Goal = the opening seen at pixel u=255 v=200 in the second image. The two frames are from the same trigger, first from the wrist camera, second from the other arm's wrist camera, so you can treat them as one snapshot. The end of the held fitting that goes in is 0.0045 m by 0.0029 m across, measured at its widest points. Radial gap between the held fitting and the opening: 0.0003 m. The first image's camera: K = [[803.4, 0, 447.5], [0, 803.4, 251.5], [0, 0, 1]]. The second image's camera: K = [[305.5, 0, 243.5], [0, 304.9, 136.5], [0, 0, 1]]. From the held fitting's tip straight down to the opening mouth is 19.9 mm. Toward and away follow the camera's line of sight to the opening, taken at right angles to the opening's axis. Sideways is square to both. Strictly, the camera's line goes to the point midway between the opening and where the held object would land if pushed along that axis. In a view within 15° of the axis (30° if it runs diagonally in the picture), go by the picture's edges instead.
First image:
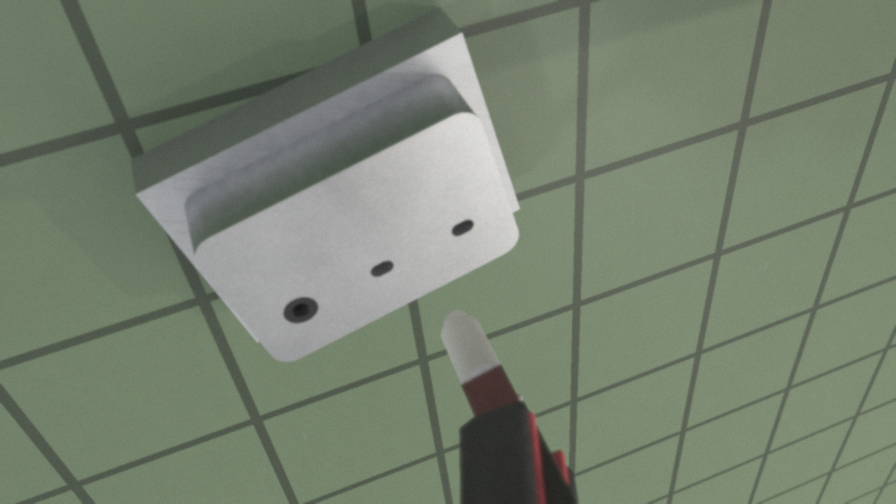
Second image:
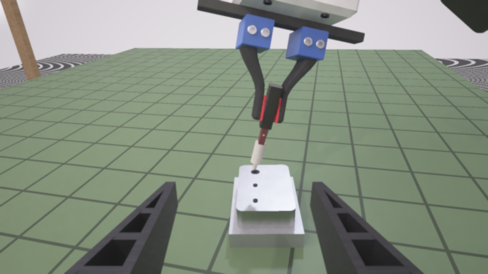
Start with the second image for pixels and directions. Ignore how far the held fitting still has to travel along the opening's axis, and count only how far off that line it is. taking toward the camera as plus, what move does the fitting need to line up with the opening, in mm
+10.4 mm
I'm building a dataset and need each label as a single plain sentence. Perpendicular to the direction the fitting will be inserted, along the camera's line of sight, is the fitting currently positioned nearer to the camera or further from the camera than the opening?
It is positioned further from the camera.
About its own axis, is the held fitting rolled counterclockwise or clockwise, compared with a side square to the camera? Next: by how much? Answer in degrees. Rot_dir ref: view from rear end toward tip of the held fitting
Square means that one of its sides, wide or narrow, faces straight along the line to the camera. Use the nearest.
Unclear from this view: probably between 2° clockwise and 56° counterclockwise. A closer look or another angle would help.
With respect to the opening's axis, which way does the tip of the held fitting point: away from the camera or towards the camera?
towards
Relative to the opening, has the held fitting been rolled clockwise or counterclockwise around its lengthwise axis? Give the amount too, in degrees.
counterclockwise, 1°
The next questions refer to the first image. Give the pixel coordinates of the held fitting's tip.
(453, 316)
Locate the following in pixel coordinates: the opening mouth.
(462, 227)
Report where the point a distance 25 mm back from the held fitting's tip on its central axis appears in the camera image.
(492, 397)
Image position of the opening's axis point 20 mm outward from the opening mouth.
(501, 290)
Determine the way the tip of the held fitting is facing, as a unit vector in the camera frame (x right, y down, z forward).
[-0.25, -0.47, 0.85]
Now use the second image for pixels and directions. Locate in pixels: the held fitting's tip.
(254, 168)
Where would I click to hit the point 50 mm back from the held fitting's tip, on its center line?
(271, 101)
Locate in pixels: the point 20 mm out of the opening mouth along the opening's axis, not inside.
(254, 176)
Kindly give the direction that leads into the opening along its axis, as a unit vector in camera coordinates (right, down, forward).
[0.03, 0.90, 0.43]
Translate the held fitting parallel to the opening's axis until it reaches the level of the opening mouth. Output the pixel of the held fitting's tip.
(254, 191)
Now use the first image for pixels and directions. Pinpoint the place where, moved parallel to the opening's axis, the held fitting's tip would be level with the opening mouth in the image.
(419, 251)
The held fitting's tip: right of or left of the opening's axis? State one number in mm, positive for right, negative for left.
-10.4
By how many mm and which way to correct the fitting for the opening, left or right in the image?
10.4 mm right
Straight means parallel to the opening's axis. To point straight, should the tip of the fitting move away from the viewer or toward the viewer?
toward
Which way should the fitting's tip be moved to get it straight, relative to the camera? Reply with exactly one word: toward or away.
toward
